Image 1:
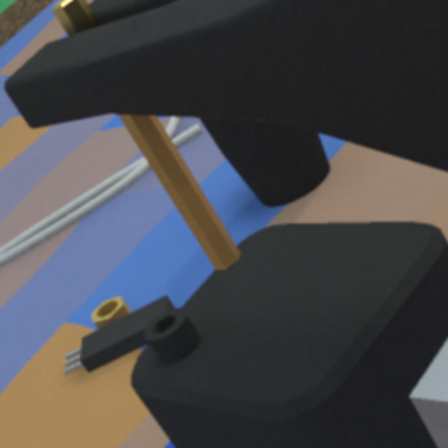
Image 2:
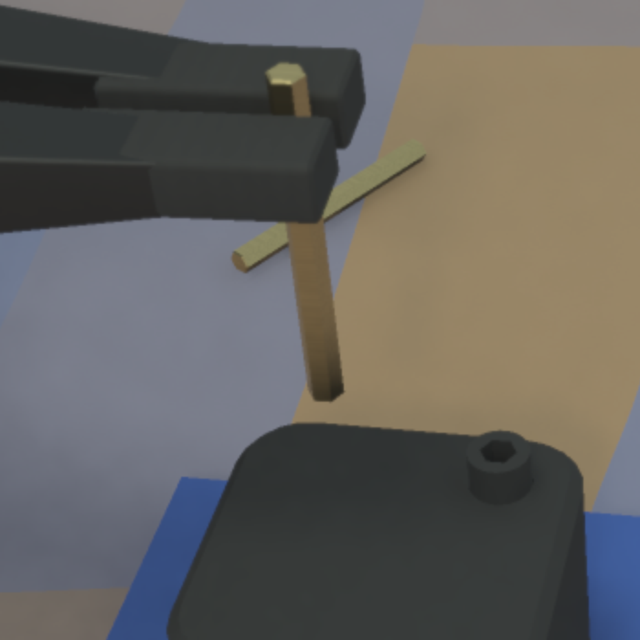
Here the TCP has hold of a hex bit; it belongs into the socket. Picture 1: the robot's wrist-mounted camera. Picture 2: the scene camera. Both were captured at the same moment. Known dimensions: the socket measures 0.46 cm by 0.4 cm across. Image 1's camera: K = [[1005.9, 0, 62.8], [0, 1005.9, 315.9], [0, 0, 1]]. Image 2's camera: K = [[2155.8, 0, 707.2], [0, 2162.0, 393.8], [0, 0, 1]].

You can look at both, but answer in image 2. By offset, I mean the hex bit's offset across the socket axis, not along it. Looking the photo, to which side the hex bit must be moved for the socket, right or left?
Right
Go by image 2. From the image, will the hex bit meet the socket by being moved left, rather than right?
No
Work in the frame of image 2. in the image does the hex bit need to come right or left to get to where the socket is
right
